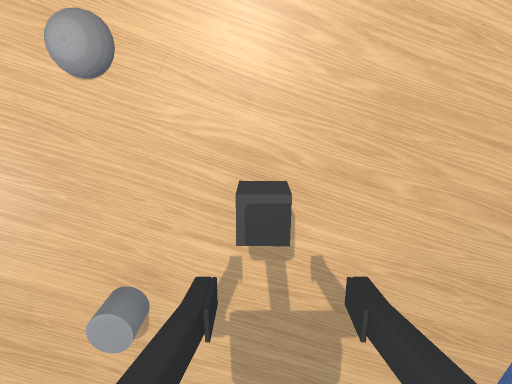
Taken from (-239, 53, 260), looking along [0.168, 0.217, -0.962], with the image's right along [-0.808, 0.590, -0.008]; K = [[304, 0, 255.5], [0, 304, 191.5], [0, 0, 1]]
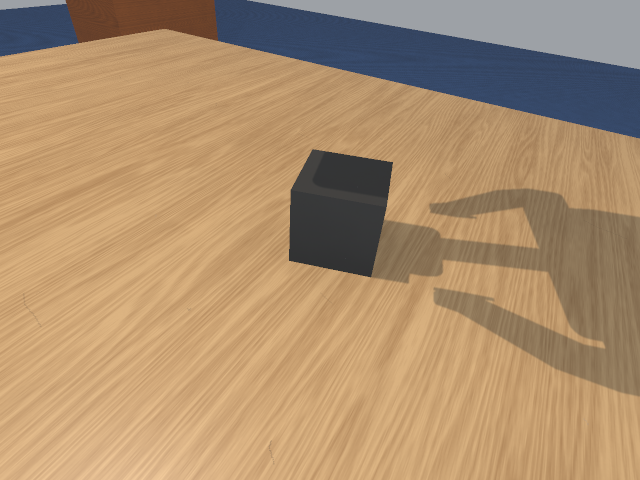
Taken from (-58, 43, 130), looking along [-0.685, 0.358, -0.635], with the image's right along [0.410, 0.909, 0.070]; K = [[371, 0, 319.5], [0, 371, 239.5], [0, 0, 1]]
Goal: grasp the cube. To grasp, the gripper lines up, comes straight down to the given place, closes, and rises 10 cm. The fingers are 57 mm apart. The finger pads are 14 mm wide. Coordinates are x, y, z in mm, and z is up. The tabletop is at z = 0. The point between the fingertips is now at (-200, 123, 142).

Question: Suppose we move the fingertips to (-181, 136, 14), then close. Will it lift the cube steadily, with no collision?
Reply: Yes

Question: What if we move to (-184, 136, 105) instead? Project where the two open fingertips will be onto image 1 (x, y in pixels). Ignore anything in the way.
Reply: (218, 283) and (316, 283)

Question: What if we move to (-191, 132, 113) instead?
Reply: (222, 279) and (326, 279)

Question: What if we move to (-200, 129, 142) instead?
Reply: (225, 300) and (352, 300)
